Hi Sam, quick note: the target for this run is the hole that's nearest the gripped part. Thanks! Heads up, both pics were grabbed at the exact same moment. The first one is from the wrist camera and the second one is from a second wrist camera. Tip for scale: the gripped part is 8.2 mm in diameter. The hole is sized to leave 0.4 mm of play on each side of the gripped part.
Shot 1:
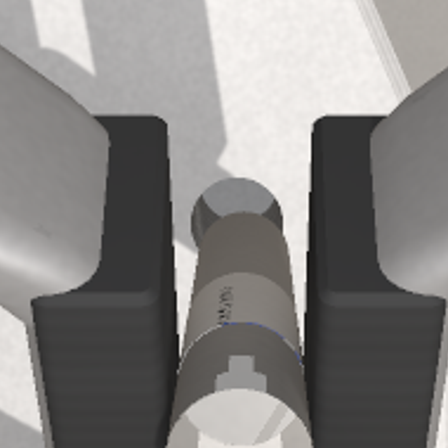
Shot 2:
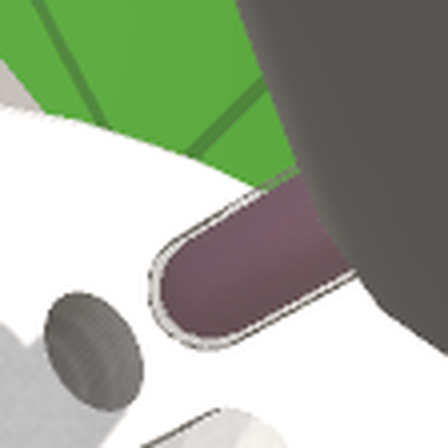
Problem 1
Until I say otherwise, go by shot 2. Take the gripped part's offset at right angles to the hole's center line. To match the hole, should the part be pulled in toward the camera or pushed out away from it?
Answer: Pulled in
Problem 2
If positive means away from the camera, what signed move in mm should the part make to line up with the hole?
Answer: -1 mm
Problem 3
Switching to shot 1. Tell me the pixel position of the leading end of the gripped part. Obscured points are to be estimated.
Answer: (244, 249)
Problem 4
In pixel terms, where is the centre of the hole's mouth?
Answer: (237, 224)
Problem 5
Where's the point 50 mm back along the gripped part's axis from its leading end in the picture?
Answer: (240, 401)
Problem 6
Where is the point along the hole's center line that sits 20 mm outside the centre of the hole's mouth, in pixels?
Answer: (235, 266)
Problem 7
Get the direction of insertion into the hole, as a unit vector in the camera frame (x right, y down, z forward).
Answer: [0.00, -0.33, 0.94]
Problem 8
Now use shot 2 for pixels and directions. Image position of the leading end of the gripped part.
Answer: (169, 312)
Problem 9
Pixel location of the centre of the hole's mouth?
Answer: (94, 351)
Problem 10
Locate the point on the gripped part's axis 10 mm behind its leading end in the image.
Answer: (267, 254)
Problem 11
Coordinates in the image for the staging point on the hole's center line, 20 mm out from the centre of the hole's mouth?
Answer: (289, 238)
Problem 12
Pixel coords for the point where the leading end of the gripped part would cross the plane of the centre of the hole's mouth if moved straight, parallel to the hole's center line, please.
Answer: (107, 347)
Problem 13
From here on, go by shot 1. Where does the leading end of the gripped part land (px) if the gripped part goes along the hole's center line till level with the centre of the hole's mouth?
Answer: (244, 235)
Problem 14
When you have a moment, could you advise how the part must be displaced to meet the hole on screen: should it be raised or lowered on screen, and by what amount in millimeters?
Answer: Raised, 1 mm
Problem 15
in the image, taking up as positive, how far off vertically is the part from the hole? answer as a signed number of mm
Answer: -1 mm
